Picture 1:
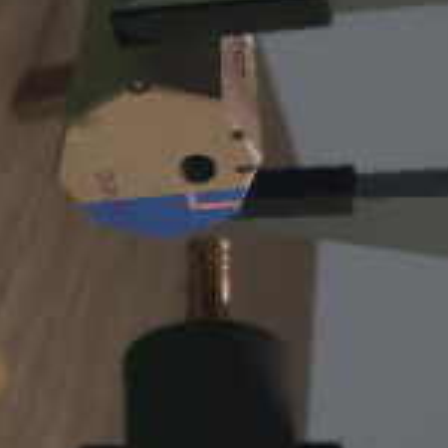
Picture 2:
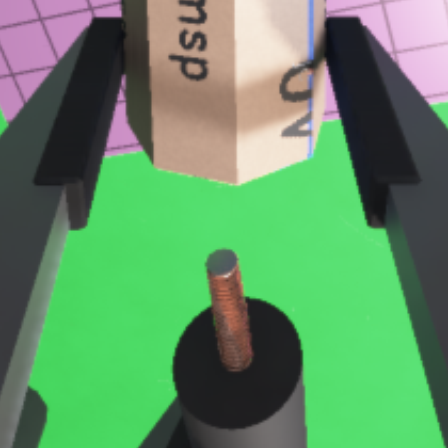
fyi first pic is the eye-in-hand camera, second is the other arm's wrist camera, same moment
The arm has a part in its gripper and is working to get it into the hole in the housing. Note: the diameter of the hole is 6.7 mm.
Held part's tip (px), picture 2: (221, 261)
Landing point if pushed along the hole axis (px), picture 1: (206, 155)
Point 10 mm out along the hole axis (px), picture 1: (196, 210)
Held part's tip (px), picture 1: (206, 246)
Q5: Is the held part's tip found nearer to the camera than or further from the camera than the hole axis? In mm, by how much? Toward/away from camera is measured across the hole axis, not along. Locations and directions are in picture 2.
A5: 2 mm nearer
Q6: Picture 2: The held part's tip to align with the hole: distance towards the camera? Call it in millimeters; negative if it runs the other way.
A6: -2
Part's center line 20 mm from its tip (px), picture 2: (237, 357)
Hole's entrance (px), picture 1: (197, 169)
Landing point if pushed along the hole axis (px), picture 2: (219, 151)
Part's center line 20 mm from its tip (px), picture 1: (208, 366)
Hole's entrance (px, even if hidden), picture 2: (235, 143)
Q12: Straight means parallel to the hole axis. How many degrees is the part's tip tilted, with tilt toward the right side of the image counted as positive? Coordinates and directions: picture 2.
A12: -7°
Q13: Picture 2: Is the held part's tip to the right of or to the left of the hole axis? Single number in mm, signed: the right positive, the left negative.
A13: -3
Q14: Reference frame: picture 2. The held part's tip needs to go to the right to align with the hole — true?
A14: Yes
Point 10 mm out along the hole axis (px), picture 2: (236, 195)
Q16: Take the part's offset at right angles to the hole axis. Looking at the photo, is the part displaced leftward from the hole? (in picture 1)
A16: No
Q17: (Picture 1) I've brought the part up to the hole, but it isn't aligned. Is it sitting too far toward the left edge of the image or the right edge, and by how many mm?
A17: The right edge, 2 mm
